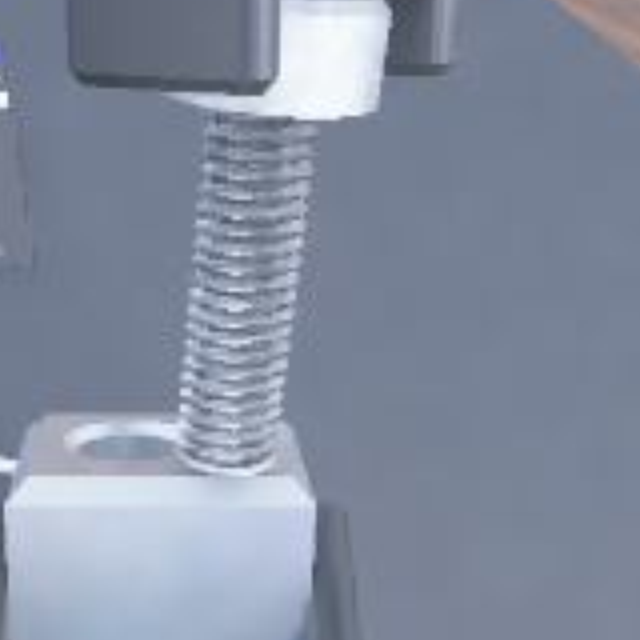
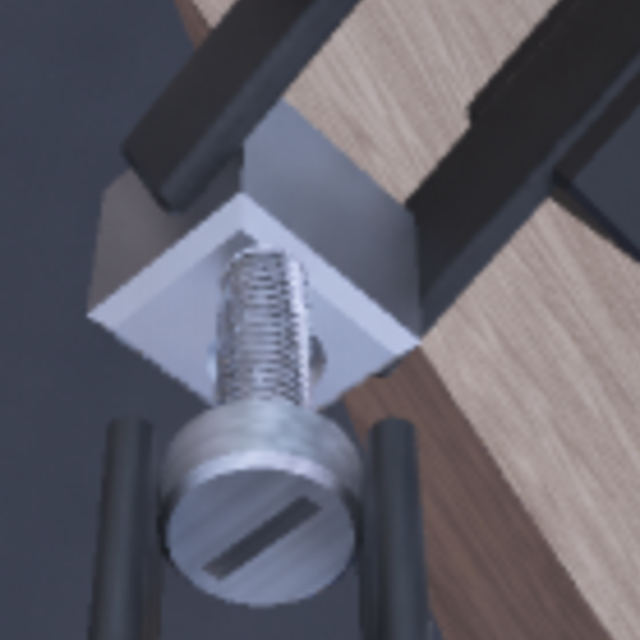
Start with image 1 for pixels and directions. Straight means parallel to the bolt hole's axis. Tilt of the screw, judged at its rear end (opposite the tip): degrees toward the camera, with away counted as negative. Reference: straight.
6°
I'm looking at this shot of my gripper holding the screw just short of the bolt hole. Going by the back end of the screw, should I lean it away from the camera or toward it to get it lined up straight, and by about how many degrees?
Away from the camera, 6°
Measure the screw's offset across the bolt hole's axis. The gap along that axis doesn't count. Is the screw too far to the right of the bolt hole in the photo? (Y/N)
Y
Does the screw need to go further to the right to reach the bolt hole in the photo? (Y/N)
N
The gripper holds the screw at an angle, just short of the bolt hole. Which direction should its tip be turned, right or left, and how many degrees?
Right, 4 degrees
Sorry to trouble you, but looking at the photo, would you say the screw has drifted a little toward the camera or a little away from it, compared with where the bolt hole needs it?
toward
